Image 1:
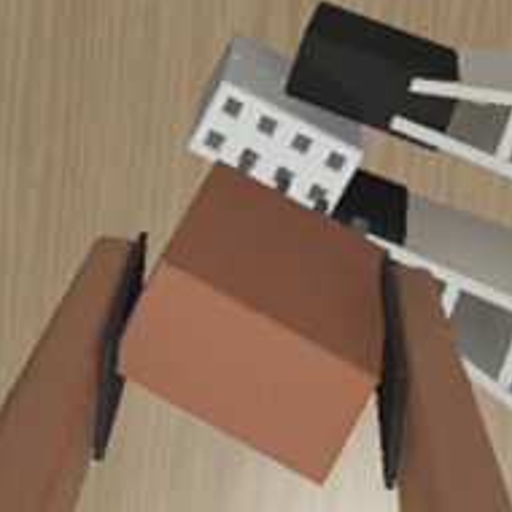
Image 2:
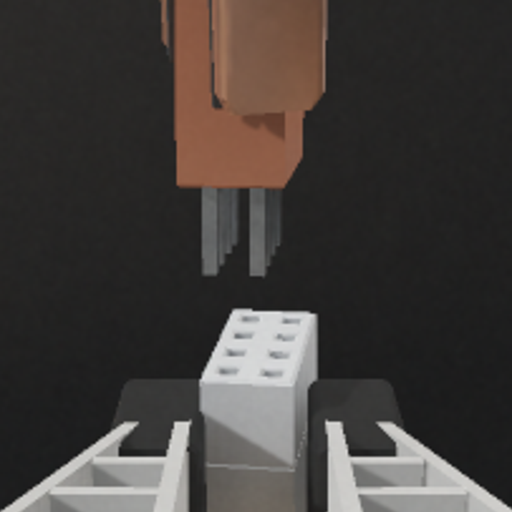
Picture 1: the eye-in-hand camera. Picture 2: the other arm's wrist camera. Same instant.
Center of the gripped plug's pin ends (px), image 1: (293, 212)
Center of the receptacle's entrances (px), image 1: (274, 151)
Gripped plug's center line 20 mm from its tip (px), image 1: (268, 287)
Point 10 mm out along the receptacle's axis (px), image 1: (272, 183)
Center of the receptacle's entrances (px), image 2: (261, 343)
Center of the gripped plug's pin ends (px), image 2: (243, 258)
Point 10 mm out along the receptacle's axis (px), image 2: (259, 264)
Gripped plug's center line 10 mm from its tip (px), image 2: (243, 170)
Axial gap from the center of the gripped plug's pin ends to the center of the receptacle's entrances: 12 mm
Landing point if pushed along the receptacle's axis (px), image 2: (246, 355)
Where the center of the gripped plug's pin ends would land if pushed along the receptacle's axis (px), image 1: (294, 171)

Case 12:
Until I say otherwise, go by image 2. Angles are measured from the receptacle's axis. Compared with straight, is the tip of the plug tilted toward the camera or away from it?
The tip is tilted 7° toward the camera.

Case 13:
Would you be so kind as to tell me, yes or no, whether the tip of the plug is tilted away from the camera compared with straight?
No

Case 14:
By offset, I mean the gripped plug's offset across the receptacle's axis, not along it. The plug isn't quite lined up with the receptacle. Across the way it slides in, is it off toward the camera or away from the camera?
toward

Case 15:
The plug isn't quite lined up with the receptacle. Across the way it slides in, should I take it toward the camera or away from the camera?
away

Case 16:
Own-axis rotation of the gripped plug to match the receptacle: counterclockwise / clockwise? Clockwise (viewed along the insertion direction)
Clockwise

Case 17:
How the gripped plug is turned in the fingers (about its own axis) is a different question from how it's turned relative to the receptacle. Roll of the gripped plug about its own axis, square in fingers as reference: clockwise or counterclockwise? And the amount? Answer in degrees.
21° clockwise

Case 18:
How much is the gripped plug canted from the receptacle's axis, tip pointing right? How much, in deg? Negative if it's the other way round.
-1

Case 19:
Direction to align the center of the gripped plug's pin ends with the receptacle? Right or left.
Right

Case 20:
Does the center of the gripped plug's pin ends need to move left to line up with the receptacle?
No
